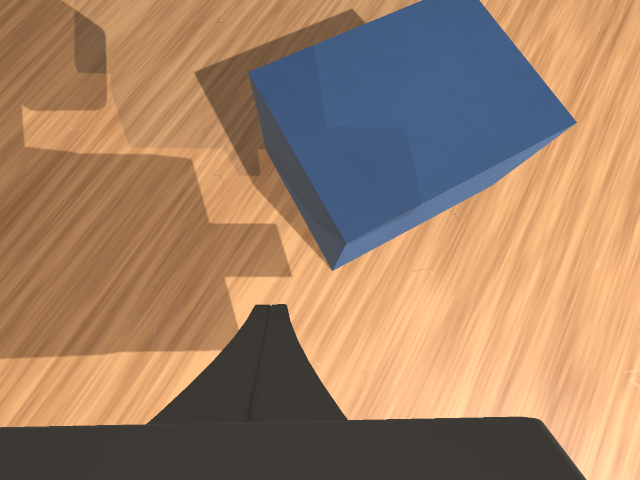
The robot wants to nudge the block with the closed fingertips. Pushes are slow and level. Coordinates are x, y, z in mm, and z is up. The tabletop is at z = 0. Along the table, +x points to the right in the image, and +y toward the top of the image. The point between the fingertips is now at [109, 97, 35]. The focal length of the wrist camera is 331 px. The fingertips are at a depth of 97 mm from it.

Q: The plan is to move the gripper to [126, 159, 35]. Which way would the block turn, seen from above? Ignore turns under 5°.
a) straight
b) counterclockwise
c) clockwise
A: c

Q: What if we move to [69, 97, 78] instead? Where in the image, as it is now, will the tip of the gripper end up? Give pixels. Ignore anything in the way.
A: [0, 309]

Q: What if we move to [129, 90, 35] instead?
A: [338, 337]

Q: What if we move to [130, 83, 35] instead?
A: [343, 366]

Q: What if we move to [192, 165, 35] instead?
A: [515, 117]

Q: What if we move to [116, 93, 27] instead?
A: [296, 328]

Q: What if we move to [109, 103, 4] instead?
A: [280, 300]

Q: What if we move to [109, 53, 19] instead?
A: [271, 461]
